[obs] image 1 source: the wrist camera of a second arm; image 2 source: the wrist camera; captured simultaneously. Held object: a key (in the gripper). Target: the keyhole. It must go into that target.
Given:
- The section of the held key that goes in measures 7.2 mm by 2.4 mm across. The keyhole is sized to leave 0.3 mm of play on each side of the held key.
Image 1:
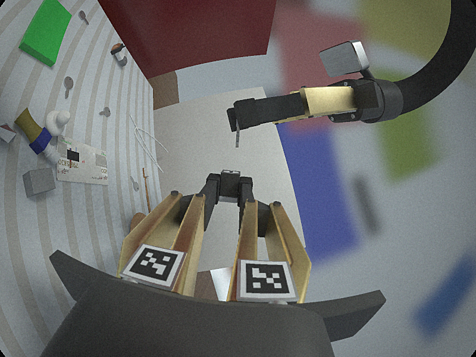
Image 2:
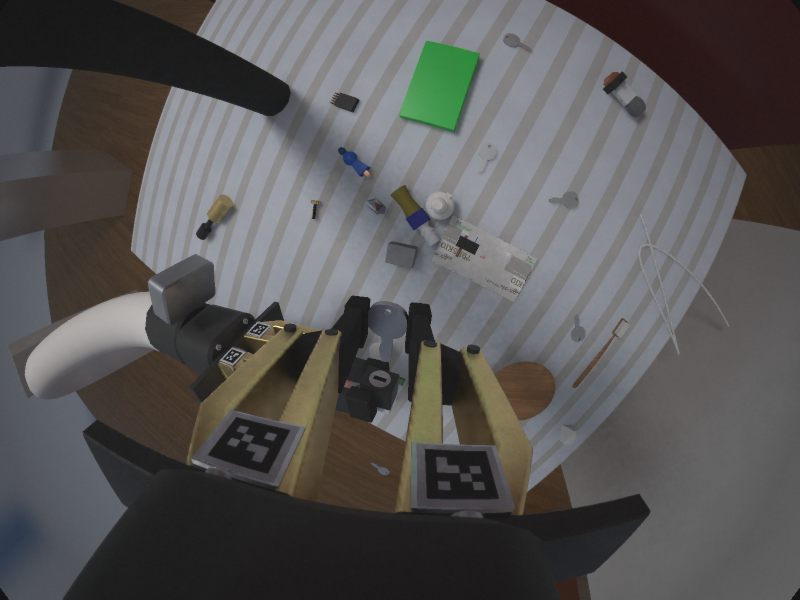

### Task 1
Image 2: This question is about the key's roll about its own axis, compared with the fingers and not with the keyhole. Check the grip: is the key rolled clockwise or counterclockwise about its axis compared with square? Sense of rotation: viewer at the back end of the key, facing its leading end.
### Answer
clockwise

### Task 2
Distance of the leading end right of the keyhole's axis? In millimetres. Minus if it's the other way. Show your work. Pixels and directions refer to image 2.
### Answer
Leading end at [384, 360], keyhole at [379, 378]
Gap along the axis ≈ 20.8 mm
Pushed straight in, it lands at [382, 383]
Its miss has a component of 3.2 px right
Scale that way ≈ 1.66 px/mm
Offset = 3.2 / 1.66 = 1.9 mm
Final answer: 1.9

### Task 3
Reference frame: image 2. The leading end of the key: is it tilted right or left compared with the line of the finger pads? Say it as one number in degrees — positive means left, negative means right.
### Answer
0

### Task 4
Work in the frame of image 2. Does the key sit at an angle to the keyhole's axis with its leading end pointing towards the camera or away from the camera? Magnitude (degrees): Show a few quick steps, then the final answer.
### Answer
Leading end at [384, 360]
30 mm back along its center line: [387, 317]
If it were straight, that would be at [387, 318]
The difference has a component of 1.1 px away from the camera
At about 1.3 px/mm, that's 1.1 / 1.3 = 0.8 mm
Its back end leans asin(0.8 / 30) = 2° that way, so its leading end points towards the camera
Final answer: towards, 2°

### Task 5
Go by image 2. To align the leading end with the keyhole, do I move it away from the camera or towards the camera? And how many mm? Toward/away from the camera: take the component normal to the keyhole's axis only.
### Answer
away, 3.6 mm
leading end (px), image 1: [236, 147]
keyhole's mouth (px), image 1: [231, 171]
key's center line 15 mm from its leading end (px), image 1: [238, 130]
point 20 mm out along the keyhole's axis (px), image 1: [233, 148]
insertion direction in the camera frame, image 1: [-0.10, 0.98, 0.17]
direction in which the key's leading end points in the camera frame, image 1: [-0.07, 0.98, 0.17]
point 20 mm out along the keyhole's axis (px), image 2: [381, 356]
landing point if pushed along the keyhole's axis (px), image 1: [234, 171]
